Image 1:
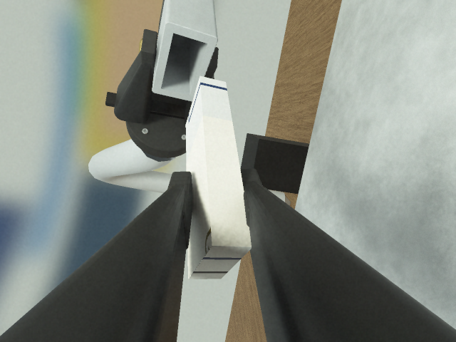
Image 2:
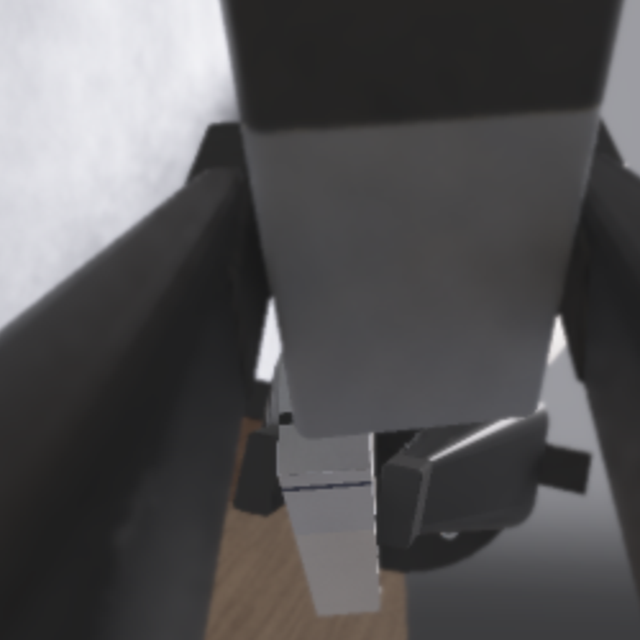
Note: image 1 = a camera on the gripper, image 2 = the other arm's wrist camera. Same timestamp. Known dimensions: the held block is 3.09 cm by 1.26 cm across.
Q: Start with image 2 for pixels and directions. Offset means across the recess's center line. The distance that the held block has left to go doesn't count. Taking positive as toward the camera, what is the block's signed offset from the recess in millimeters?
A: -1.8 mm
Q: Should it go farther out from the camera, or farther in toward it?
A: Farther in toward the camera, 1.8 mm.
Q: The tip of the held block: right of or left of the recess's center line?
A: Left
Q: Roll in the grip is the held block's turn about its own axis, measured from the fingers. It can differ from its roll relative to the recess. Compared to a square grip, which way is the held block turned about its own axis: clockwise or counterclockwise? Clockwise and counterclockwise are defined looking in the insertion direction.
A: Clockwise
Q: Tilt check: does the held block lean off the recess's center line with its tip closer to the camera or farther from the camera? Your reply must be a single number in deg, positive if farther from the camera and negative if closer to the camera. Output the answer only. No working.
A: -4
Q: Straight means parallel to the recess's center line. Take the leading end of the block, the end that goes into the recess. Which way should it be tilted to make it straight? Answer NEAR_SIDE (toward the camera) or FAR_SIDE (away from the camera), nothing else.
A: FAR_SIDE
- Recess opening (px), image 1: [182, 67]
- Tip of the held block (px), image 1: [204, 104]
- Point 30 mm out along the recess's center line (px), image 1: [181, 106]
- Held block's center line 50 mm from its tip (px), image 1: [210, 186]
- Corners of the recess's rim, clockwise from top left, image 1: [173, 33], [207, 43], [189, 95], [160, 88]
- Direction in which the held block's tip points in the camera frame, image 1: [-0.10, -0.79, 0.60]
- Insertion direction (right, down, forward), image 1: [-0.08, -0.84, 0.54]
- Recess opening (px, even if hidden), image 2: [400, 259]
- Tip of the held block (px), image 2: [323, 365]
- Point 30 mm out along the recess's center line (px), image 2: [400, 378]
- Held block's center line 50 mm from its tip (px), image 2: [339, 483]
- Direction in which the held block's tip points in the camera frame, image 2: [0.03, -0.63, -0.78]
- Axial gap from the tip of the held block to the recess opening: 27.5 mm
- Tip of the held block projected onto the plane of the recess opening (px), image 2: [309, 254]
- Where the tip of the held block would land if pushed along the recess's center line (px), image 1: [202, 70]
